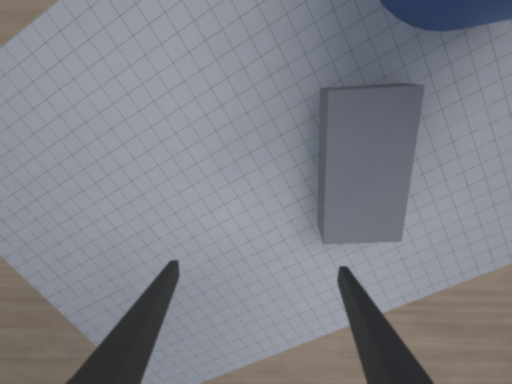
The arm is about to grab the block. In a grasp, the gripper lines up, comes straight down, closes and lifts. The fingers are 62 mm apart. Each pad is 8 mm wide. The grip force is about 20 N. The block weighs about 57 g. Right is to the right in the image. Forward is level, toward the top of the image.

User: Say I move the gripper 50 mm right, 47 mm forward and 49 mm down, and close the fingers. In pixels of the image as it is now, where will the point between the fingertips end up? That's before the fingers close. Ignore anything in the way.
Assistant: (365, 125)

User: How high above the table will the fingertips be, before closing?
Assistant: 11 mm

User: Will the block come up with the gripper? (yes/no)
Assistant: yes

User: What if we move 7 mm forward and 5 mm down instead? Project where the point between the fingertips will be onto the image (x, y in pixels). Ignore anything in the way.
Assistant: (258, 247)

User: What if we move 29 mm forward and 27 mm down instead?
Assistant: (259, 176)

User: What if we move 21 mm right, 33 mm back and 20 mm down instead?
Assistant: (301, 301)

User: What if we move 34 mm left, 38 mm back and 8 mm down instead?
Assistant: (186, 325)

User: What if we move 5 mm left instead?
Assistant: (245, 270)

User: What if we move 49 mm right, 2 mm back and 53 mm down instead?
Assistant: (347, 213)

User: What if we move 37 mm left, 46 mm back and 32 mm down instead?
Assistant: (191, 302)

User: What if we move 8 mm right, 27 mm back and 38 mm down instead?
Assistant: (274, 266)
